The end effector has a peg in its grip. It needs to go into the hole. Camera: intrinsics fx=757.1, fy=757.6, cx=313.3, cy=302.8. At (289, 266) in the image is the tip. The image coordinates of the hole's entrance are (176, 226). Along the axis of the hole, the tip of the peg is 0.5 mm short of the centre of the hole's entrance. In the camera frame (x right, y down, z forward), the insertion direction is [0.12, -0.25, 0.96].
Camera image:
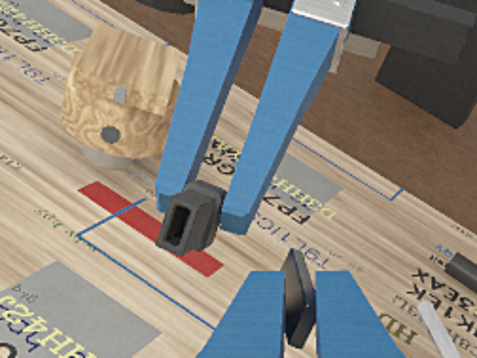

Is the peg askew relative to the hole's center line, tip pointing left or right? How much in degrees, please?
left, 13 degrees
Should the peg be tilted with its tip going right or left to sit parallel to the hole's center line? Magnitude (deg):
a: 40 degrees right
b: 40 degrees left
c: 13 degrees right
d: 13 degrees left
c
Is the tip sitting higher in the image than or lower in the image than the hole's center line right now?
lower
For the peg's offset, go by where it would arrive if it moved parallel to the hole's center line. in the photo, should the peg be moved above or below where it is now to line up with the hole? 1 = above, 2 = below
1
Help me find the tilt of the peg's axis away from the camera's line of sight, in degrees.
19 degrees
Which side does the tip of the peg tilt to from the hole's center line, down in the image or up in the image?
up
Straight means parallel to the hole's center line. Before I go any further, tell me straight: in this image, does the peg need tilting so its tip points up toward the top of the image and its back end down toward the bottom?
No
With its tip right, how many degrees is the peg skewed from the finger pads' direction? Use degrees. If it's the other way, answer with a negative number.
-5
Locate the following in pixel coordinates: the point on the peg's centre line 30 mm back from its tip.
(301, 314)
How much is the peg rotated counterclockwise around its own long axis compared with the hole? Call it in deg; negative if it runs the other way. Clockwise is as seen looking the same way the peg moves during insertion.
-4
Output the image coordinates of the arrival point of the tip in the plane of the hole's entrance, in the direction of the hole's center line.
(289, 266)
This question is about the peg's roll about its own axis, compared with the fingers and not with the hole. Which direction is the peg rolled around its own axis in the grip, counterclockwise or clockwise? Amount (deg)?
clockwise, 26 degrees
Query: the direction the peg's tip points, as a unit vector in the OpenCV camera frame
[-0.11, -0.37, 0.92]
